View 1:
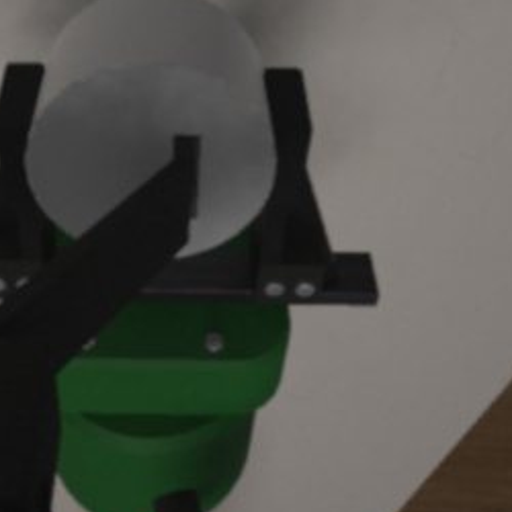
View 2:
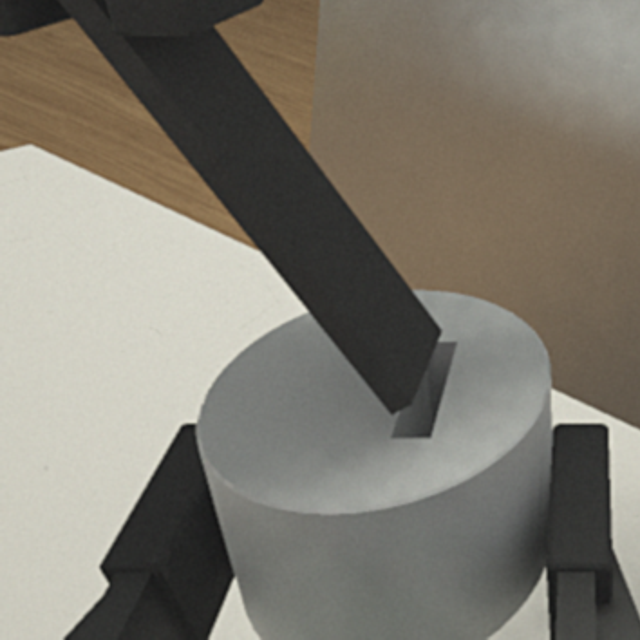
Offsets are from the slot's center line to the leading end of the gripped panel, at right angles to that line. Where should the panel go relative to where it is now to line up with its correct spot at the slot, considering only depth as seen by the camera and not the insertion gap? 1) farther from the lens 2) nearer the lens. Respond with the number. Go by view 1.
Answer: 2

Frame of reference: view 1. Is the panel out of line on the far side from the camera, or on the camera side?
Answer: On the far side from the camera, 2 mm.

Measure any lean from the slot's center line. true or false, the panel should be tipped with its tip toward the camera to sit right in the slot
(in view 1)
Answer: true

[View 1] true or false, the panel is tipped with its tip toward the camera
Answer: false

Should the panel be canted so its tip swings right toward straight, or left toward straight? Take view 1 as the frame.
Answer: Left

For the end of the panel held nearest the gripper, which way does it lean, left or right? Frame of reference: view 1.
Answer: left

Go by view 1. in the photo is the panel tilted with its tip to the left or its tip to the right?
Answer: right
